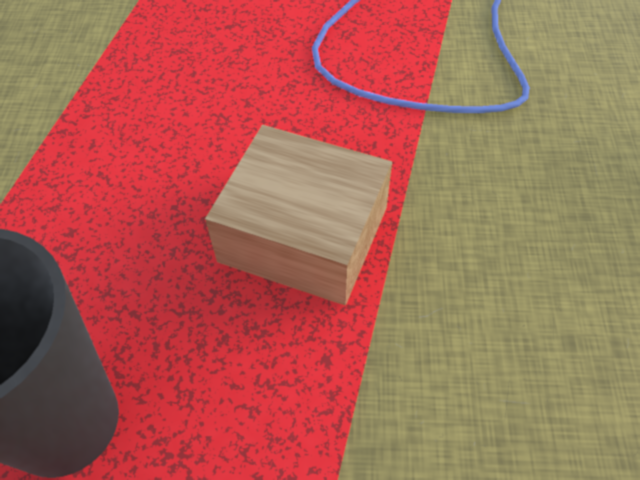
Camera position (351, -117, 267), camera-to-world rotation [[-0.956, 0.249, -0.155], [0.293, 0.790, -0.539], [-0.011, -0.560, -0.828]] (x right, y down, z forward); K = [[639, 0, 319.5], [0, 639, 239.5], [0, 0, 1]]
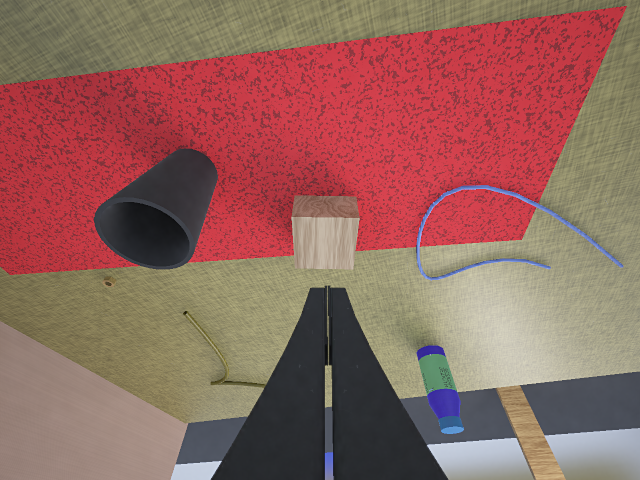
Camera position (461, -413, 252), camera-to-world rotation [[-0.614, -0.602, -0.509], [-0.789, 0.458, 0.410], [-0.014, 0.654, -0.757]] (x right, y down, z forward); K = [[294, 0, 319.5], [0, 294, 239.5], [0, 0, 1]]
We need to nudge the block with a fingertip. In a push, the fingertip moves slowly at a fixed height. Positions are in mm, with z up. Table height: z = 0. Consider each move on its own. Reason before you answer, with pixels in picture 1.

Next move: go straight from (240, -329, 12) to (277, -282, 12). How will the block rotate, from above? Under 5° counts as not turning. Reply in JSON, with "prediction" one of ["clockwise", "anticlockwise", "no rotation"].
Center of mass: (302, 212)
Path: (407, 141) to (371, 227)
Looking along the push, its line passes 33 mm left of the center of mass.
Pushing on the left turns it clockwise.
Answer: {"prediction": "clockwise"}

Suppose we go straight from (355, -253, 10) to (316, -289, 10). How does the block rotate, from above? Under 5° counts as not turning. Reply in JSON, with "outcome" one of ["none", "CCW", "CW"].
Center of mass: (302, 212)
Path: (229, 323) to (291, 238)
The line of the push goes through the center of mass.
That leaves almost no lever to turn it.
Answer: {"outcome": "none"}
